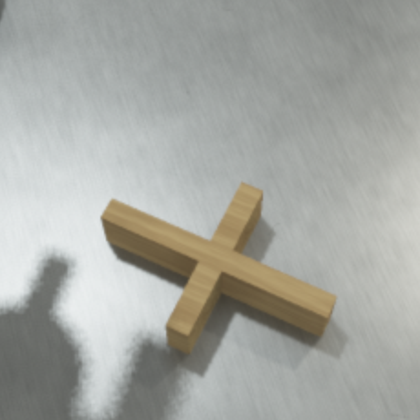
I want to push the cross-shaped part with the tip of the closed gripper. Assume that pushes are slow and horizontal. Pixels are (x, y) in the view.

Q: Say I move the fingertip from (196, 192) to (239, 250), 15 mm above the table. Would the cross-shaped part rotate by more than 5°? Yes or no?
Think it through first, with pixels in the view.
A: In the view, it goes mostly down.
The center of mass is at (215, 267).
The push's line passes right of the center of mass.
Pushing down, right of the center of mass, turns it clockwise.
Answer: Yes
